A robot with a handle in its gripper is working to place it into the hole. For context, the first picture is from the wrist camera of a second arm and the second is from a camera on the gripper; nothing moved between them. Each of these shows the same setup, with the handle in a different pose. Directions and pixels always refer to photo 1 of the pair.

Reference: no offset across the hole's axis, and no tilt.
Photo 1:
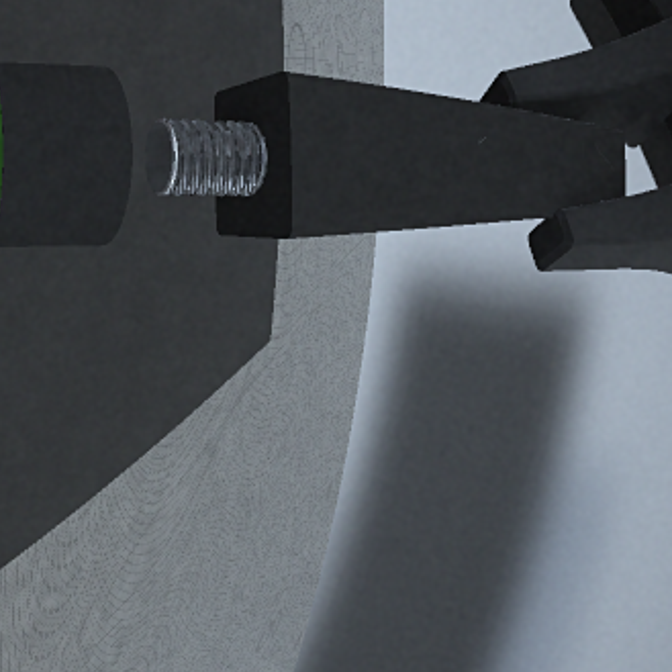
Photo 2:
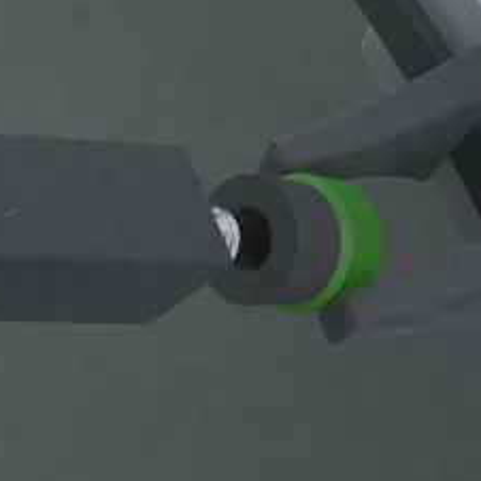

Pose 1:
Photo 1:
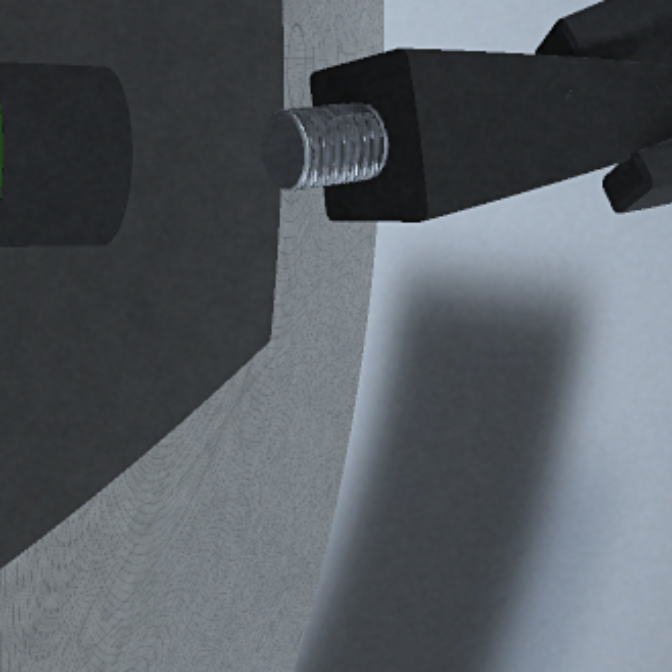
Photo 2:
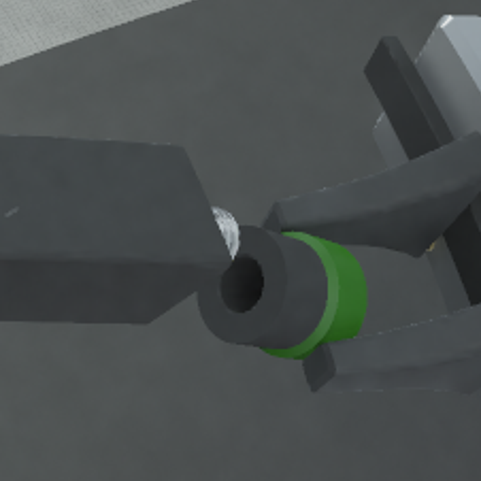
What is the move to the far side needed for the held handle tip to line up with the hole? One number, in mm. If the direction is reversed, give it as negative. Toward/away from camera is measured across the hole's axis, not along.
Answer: 11.0

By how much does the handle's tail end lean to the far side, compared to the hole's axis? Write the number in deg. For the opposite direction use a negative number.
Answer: 3.0

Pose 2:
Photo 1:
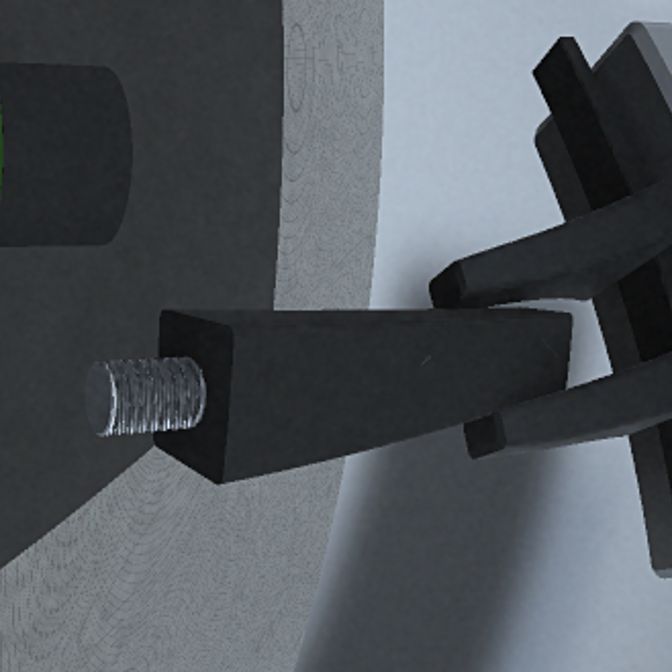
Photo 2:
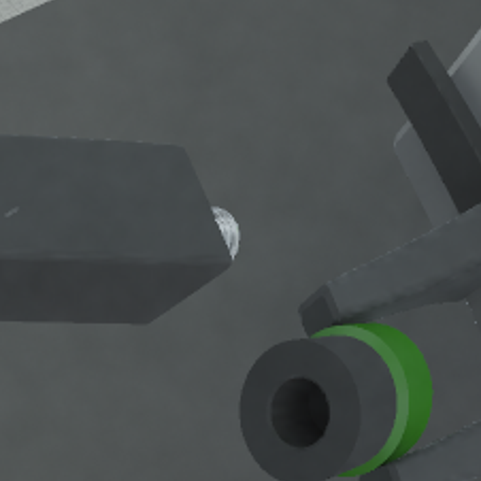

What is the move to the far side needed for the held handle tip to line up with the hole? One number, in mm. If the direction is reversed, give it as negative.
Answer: -4.6

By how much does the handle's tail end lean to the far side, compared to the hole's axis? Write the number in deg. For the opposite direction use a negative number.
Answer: 3.6

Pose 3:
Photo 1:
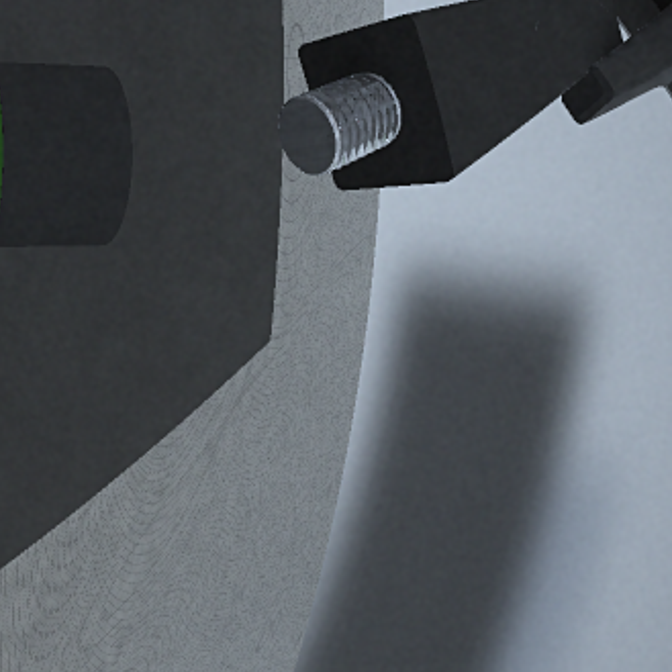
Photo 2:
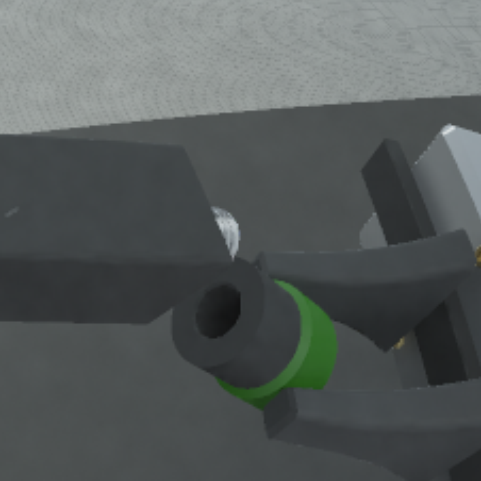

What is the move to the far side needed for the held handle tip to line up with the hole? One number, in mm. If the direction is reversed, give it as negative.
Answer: 13.9

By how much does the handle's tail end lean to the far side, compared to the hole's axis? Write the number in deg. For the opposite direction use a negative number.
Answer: 13.7
